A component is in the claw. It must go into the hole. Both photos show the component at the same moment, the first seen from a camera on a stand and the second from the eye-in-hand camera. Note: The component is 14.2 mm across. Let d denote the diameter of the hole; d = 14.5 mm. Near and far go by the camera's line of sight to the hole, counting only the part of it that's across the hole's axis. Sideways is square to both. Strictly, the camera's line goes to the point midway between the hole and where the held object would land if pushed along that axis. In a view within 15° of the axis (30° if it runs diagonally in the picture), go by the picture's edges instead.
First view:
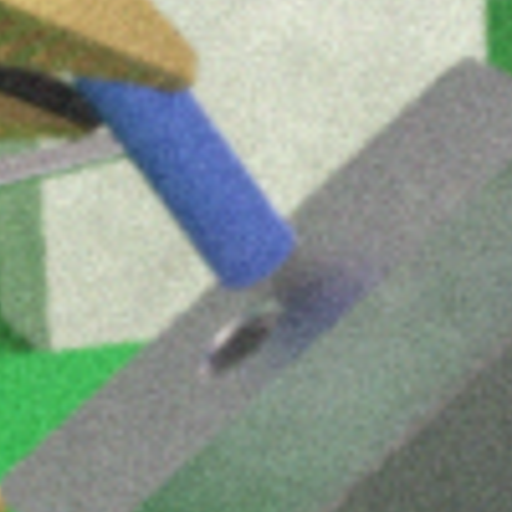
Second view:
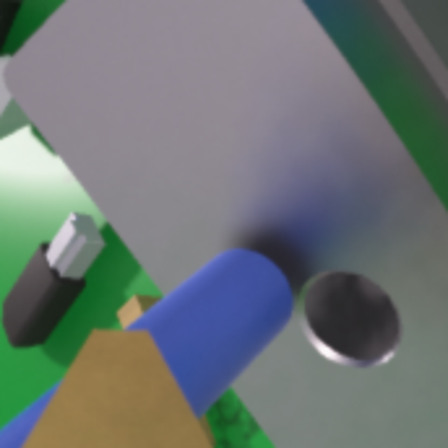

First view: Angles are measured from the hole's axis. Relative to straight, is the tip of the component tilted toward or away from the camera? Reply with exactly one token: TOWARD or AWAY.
AWAY
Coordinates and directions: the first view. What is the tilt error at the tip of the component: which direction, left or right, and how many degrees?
Left, 4.3°
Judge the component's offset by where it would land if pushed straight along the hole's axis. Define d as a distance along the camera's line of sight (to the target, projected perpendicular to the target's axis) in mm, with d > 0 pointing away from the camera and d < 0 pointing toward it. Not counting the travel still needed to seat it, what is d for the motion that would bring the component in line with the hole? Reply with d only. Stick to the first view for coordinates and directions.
-10.0
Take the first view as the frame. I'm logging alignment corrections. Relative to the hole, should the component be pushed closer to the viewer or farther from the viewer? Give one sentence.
It should be pushed closer to the viewer.
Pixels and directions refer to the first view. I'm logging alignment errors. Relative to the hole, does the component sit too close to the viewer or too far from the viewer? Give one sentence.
It sits too far from the viewer.
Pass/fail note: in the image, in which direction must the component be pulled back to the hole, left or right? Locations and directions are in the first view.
Left
